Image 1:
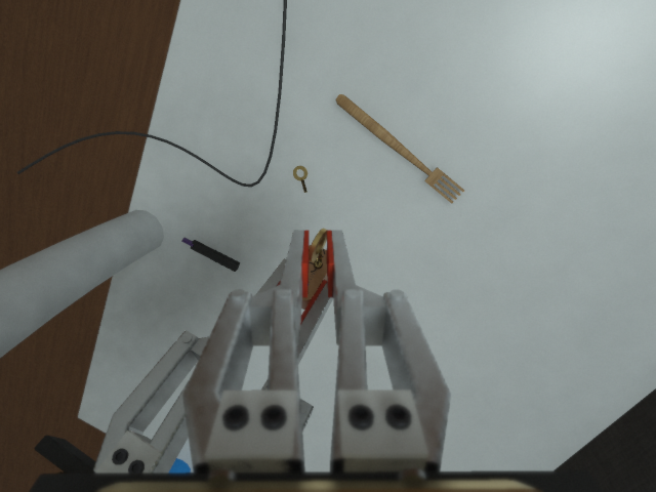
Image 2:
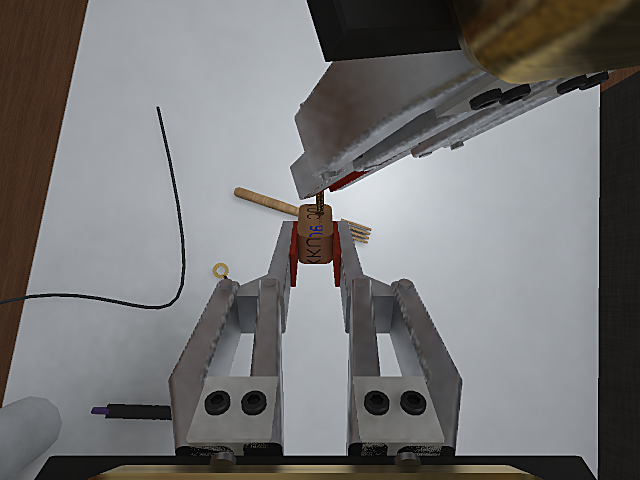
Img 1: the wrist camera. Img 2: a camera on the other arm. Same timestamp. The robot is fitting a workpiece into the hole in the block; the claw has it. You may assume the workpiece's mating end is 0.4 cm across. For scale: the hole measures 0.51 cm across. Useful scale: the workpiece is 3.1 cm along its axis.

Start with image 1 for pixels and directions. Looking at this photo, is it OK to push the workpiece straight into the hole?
Yes. It's lined up and straight, so push it straight in.
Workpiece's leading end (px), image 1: [318, 263]
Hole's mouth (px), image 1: [317, 264]
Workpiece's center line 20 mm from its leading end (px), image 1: [318, 246]
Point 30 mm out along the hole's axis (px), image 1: [318, 238]
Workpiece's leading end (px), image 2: [319, 210]
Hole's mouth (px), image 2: [319, 213]
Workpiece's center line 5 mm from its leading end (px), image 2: [319, 201]
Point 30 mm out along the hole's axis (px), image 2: [319, 156]
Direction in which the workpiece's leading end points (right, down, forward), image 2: [0.00, 0.82, 0.57]
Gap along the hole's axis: 2 mm
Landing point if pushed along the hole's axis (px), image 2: [319, 213]
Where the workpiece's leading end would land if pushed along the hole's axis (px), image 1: [318, 265]
